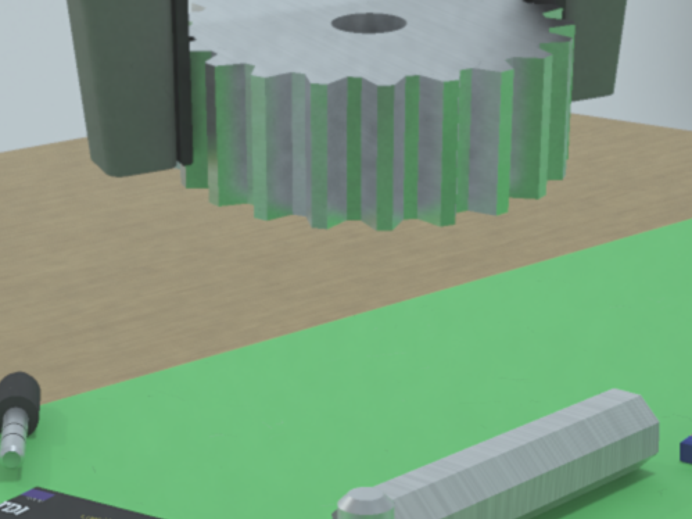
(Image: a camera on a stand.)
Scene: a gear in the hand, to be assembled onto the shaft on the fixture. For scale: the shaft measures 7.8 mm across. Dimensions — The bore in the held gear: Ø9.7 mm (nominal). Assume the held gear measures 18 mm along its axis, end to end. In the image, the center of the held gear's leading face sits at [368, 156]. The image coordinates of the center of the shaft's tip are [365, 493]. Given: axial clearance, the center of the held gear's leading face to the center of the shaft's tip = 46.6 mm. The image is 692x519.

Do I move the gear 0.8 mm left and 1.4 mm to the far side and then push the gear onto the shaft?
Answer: No. That move goes the wrong way. Swing the gear's rear end 8.3° to the far side, pivoting on its bottom. Shift the gear 0.8 mm left and 1.4 mm to the near side. Then slide it straight on.
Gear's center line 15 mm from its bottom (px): [368, 45]
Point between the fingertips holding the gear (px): [362, 123]
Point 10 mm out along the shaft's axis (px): [365, 424]
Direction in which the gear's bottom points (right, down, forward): [0.02, 0.93, 0.37]
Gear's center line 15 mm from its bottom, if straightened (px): [366, 42]
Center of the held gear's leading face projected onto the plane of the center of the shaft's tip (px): [371, 489]
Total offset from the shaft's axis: 1.6 mm
